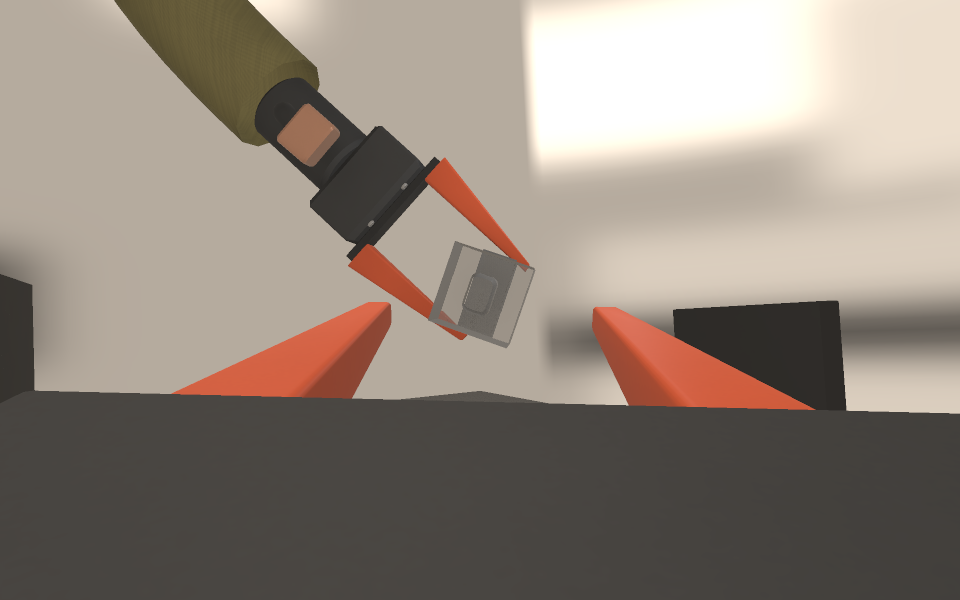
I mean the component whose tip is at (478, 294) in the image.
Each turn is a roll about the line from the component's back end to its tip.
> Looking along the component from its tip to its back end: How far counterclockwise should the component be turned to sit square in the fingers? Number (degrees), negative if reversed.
-23

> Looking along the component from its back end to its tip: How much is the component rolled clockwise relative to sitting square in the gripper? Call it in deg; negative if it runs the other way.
23

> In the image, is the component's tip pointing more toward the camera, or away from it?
toward

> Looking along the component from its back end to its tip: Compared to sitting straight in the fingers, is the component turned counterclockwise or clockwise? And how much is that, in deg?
23° clockwise
